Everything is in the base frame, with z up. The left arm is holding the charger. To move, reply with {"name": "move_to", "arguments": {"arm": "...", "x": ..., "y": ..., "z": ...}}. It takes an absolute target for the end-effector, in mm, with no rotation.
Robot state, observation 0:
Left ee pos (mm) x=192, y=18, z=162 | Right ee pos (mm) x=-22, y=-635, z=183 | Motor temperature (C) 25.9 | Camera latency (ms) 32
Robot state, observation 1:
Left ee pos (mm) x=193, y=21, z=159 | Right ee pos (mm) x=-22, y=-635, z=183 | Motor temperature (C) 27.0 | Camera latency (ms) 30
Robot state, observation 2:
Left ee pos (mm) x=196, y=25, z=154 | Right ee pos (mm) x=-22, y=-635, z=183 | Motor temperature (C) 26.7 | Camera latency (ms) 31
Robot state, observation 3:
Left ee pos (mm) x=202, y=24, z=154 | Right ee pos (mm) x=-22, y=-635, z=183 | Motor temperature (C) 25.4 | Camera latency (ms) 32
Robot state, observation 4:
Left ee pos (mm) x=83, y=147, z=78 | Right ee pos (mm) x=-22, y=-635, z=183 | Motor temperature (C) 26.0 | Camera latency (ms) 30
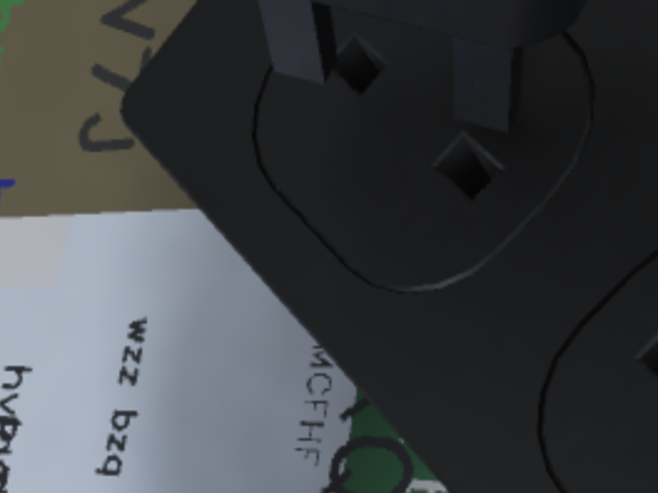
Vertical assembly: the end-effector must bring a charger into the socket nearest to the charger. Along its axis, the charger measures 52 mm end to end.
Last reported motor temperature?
26.0 C
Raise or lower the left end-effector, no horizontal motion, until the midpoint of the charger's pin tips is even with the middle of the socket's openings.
{"name": "move_to", "arguments": {"arm": "left", "x": 83, "y": 147, "z": 74}}
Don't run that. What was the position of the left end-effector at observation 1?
x=193, y=21, z=159
